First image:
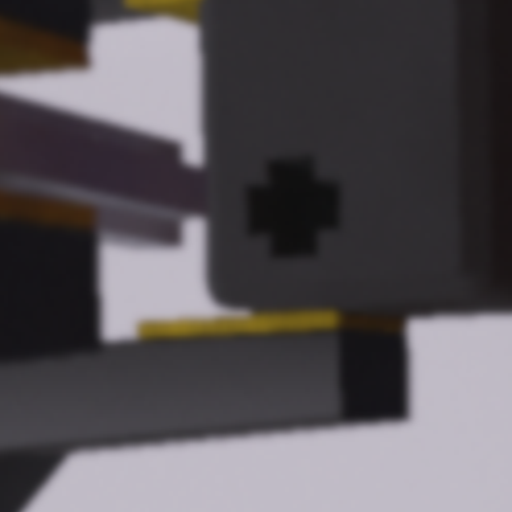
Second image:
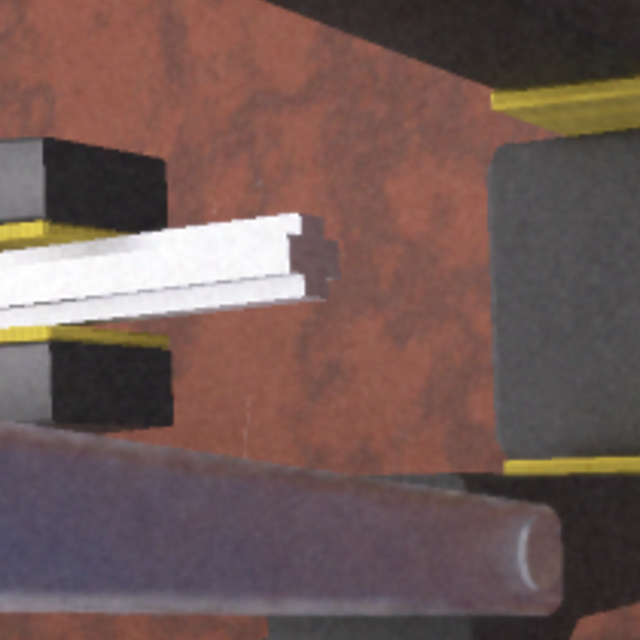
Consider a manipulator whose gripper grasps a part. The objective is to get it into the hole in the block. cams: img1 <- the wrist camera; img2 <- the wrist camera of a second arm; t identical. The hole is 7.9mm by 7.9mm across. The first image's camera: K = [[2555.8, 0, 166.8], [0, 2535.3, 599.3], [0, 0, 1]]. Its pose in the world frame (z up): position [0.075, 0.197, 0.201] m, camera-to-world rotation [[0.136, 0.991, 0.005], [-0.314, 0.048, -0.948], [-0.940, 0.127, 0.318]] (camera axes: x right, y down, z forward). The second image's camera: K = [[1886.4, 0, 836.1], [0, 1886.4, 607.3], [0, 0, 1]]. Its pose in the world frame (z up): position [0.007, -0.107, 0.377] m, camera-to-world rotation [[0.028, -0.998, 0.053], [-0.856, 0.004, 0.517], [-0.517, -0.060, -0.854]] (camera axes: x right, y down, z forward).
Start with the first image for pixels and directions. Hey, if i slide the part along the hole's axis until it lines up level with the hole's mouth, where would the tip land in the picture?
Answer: (282, 221)
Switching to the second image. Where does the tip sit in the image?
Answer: (314, 256)
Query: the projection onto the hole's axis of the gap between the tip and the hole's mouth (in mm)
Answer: 23.6
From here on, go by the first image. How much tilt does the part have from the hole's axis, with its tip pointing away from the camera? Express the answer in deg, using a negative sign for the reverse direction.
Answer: -4
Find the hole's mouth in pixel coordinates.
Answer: (292, 207)
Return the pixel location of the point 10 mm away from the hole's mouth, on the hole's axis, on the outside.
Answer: (245, 196)
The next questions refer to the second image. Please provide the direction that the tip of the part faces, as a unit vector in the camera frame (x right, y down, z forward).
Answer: [0.92, -0.03, -0.38]
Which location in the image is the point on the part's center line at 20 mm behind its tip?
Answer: (143, 277)
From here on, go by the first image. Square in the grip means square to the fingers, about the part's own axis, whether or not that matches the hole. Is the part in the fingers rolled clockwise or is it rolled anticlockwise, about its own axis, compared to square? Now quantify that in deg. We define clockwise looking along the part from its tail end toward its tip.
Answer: 1° clockwise
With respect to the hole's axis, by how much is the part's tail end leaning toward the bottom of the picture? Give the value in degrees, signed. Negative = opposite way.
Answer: -1
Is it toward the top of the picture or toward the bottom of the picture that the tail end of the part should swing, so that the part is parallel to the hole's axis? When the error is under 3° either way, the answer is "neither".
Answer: neither
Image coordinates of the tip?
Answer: (161, 196)
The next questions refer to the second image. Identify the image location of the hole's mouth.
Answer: (533, 249)
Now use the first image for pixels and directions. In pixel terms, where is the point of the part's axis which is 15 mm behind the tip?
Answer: (56, 172)
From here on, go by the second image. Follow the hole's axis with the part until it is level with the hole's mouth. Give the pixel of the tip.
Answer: (527, 235)
